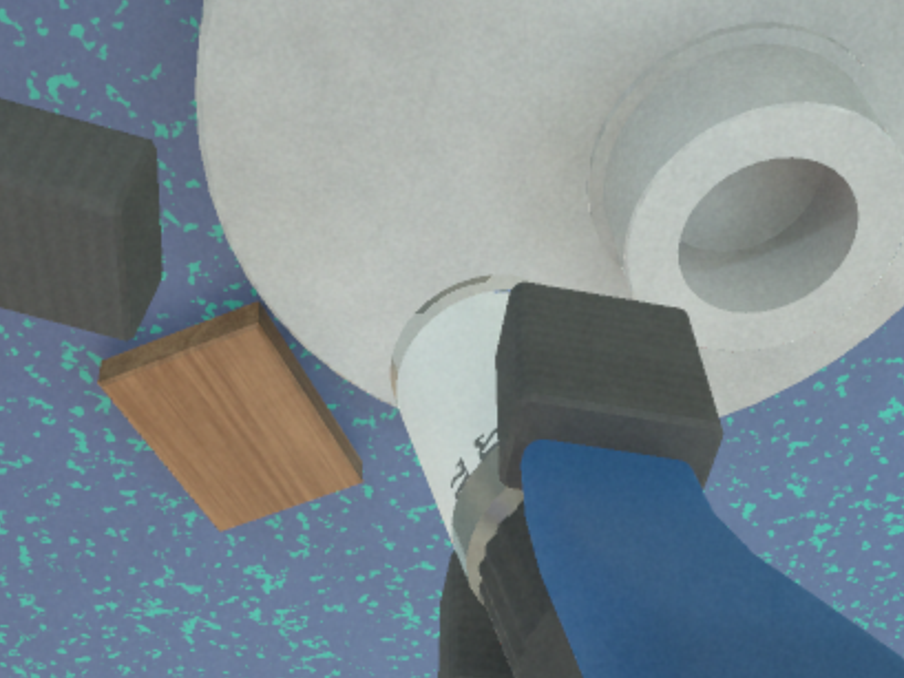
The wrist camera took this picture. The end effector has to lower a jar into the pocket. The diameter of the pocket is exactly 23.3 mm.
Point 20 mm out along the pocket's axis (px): (813, 336)
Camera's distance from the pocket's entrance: 16.3 cm
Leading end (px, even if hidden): (480, 352)
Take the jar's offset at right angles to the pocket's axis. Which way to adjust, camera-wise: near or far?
Far.
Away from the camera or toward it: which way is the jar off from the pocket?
toward
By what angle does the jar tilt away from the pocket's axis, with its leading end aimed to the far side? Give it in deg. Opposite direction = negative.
2
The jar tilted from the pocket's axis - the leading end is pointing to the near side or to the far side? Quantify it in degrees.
2 degrees to the far side
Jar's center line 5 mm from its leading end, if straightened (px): (485, 380)
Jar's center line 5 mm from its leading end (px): (492, 376)
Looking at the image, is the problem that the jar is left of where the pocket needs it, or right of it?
It's left of it.
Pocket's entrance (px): (767, 239)
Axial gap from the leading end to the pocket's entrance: 19 mm
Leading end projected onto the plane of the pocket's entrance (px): (464, 256)
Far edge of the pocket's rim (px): (781, 306)
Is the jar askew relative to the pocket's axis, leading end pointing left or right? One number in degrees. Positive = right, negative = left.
-11
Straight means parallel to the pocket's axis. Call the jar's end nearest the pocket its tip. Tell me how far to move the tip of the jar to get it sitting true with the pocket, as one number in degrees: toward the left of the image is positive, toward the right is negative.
-11°
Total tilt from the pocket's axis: 12 degrees
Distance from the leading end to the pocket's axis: 39 mm
